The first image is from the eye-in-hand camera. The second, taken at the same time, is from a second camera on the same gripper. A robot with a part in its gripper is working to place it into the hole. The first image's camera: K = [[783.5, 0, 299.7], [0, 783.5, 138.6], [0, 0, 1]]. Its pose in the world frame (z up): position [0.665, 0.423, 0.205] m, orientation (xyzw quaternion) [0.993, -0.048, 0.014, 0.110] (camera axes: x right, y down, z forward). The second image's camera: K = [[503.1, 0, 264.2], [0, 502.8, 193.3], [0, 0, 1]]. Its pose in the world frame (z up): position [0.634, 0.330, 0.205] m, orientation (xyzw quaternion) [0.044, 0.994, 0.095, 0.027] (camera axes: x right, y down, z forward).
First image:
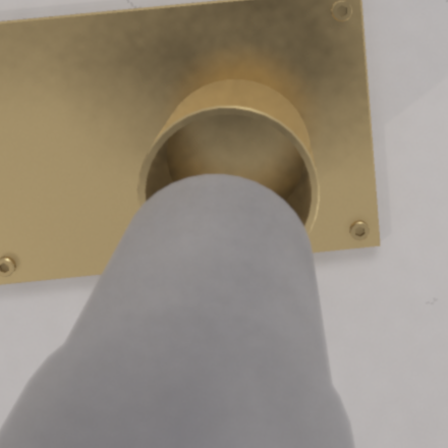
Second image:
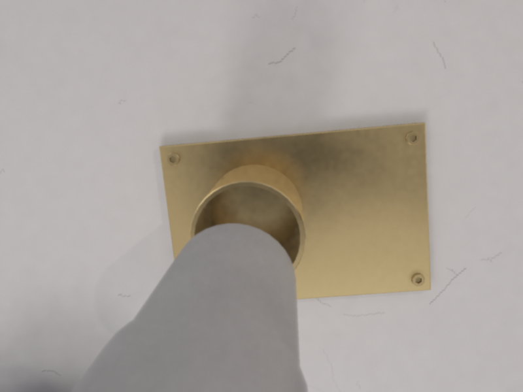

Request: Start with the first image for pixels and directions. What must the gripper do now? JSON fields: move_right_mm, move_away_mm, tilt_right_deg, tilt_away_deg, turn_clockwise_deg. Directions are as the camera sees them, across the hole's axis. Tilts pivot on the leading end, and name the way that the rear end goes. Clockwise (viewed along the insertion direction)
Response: {"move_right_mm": -0.1, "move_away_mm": 0.1, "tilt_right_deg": 0, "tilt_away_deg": 0, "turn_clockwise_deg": 0}
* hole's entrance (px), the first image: (228, 195)
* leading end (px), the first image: (216, 267)
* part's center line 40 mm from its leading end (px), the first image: (193, 400)
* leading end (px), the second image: (233, 283)
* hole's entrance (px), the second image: (247, 238)
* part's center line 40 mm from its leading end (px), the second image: (210, 366)
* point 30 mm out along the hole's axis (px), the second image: (238, 268)
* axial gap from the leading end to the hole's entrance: 41.2 mm
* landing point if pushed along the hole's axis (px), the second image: (246, 238)
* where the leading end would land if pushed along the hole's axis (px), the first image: (229, 195)
